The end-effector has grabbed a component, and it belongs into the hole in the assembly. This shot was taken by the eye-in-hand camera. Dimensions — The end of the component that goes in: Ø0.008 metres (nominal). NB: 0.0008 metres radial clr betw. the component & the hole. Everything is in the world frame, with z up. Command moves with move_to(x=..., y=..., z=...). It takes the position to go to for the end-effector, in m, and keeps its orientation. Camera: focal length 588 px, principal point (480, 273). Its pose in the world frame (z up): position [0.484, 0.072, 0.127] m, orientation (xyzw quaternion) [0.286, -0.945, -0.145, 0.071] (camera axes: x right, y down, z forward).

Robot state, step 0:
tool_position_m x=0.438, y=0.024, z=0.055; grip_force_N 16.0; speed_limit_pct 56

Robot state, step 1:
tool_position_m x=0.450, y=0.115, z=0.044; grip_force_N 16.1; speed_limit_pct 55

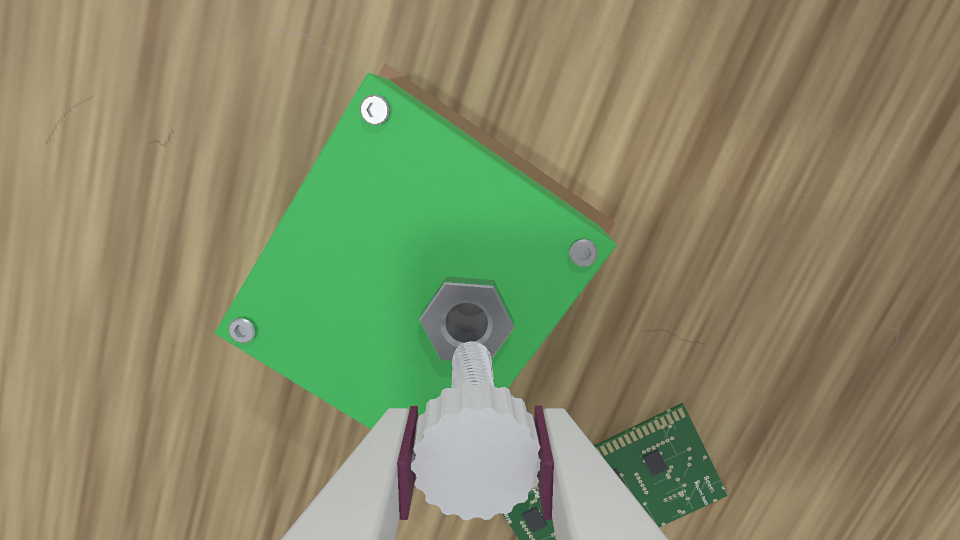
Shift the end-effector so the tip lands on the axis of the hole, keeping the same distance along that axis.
move_to(x=0.453, y=0.113, z=0.044)
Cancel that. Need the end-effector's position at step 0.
x=0.438, y=0.024, z=0.055
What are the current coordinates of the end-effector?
x=0.450, y=0.115, z=0.044
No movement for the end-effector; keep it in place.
move_to(x=0.450, y=0.115, z=0.044)
